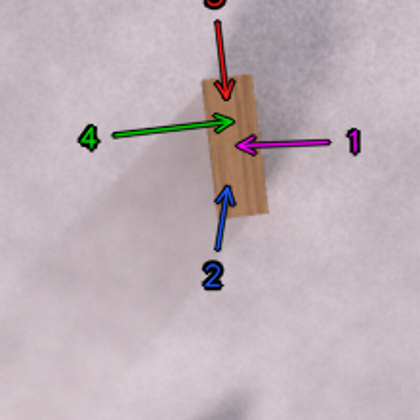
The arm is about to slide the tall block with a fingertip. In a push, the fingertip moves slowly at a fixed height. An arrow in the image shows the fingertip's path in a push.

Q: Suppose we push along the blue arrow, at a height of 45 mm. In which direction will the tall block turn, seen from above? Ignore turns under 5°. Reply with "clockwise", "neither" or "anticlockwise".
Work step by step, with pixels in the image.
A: The push goes from [217, 249] to [227, 187].
In the image, it goes mostly up.
The center of mass is at [234, 144].
The push's line passes through the center of mass.
Pushing up, through the center of mass, slides it with almost no turn.
Answer: neither
